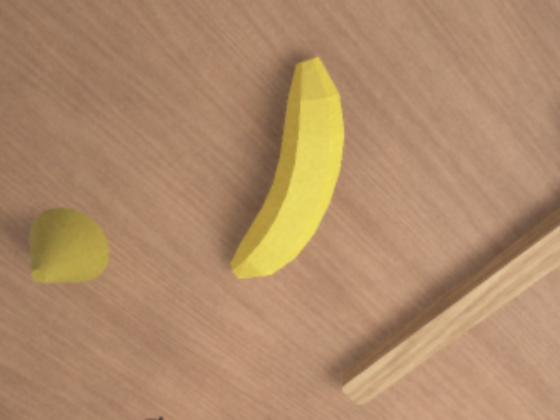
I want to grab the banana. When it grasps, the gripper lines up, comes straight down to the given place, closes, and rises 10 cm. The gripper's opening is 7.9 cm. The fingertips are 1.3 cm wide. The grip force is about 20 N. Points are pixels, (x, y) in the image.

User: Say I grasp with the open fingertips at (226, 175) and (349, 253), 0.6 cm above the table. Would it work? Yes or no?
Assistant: Yes
